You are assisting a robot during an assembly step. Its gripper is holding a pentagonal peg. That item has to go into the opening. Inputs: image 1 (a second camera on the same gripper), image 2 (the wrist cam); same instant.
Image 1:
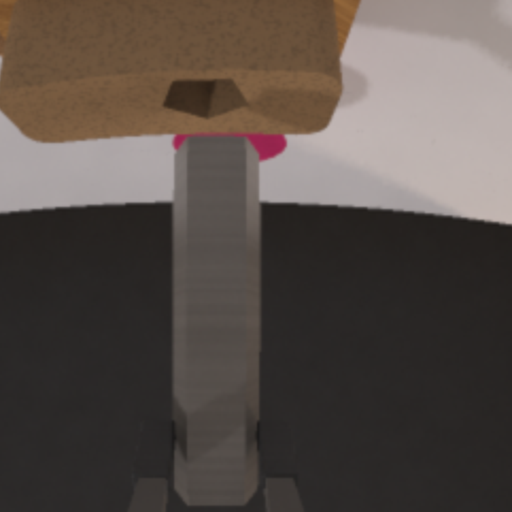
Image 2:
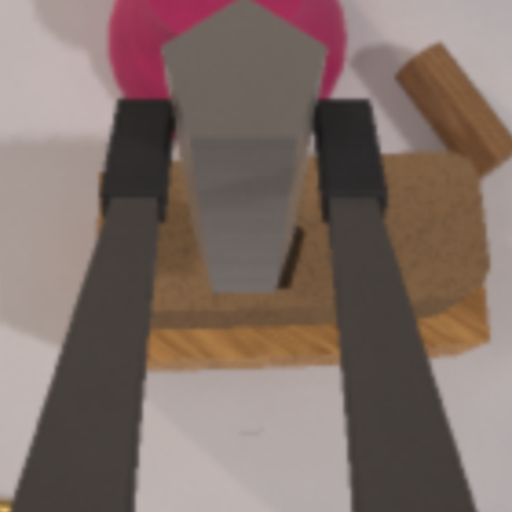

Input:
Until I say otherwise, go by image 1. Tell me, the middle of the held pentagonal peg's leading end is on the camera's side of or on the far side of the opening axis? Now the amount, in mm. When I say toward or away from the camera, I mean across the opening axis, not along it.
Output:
camera's side, 6 mm
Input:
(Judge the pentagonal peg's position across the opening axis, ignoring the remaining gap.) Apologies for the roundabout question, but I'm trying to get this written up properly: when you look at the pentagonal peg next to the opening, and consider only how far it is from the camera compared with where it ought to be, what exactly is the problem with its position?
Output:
It's too close to the camera
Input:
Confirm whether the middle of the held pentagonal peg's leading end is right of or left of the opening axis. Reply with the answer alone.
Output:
right
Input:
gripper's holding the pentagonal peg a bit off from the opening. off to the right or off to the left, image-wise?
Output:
to the right
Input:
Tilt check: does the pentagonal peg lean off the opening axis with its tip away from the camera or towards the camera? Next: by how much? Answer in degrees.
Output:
towards, 3.0°
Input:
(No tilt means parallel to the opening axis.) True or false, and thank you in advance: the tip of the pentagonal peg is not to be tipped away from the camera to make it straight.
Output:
False
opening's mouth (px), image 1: x=204, y=98
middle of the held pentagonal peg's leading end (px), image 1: x=216, y=149
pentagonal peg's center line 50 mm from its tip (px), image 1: x=216, y=316
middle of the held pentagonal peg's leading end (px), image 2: x=243, y=252
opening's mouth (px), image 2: x=257, y=248
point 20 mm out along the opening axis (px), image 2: x=258, y=231
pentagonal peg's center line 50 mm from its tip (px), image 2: x=243, y=187
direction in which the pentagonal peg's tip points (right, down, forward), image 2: [0.00, 0.48, 0.88]
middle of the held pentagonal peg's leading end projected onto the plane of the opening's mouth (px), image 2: x=243, y=267
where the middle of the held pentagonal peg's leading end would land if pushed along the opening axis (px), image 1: x=217, y=90
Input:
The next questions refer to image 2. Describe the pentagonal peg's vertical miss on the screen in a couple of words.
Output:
Too far down
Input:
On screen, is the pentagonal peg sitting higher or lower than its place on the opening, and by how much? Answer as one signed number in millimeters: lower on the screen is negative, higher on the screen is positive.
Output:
-6 mm
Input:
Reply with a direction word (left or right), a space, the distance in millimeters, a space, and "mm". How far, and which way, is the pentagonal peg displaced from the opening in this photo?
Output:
left 4 mm
